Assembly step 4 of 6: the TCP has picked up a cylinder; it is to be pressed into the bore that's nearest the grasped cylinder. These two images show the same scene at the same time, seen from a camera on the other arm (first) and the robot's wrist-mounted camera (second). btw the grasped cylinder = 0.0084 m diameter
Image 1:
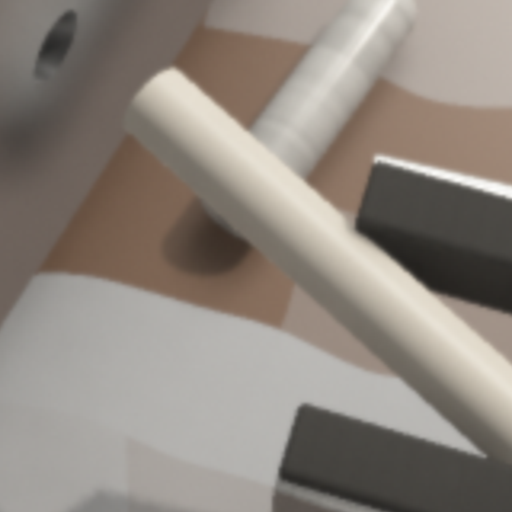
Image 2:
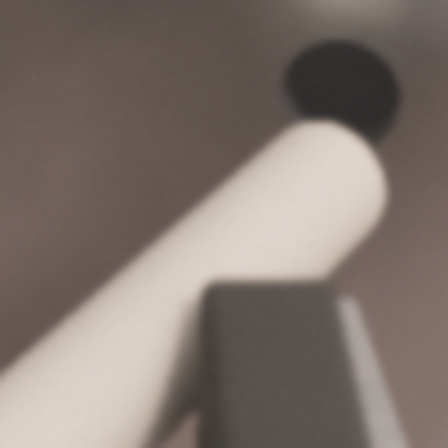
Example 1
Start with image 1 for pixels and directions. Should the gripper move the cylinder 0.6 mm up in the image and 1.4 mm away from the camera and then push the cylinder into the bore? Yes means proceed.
No. That move goes the wrong way. Swing the cylinder's rear end 14.4 deg up in the image and 7.4 deg away from the camera, pivoting on its leading end. Shift the cylinder 0.6 mm up in the image and 1.4 mm toward the camera. Then guide it straight in.
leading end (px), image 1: [151, 100]
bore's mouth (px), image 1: [55, 46]
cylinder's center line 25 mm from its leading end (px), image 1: [321, 251]
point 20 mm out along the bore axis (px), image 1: [218, 127]
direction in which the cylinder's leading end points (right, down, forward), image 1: [-0.71, -0.62, 0.33]
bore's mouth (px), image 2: [340, 96]
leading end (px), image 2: [324, 183]
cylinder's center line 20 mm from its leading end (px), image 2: [198, 302]
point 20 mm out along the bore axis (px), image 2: [311, 213]
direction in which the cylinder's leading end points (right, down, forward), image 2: [0.47, -0.17, 0.87]
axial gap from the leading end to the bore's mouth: 11.8 mm
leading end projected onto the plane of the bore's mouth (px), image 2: [340, 117]
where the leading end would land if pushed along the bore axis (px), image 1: [57, 53]
